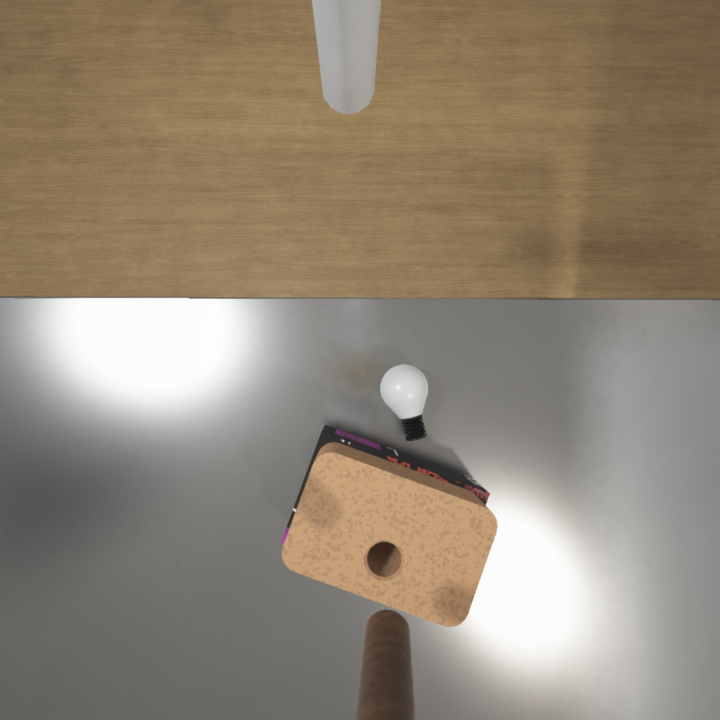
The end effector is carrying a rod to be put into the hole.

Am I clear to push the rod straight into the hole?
Not yet. Swing the rod's back end 5.3° right, pivoting on its leading end. Shift the rod 0.4 cm right and 0.6 cm closer to the camera. Then guide it straight in.

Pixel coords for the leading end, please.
(387, 632)

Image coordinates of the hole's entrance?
(384, 560)

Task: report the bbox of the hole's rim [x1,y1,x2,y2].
[366, 542, 401, 578]

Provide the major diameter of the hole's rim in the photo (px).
36 px

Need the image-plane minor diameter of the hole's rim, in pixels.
35 px

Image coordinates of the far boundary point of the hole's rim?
(386, 578)

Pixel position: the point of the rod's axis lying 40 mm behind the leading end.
(385, 700)

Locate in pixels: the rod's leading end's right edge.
(409, 630)

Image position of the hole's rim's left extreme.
(367, 563)

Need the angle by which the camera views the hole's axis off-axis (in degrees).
24.2°

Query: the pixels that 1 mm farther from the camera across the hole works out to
1.7

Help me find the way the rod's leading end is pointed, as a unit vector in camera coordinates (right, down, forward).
[0.08, 0.02, 1.00]

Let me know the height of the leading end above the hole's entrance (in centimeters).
5.8 cm

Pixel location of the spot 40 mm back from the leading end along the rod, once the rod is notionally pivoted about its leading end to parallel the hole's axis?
(396, 700)
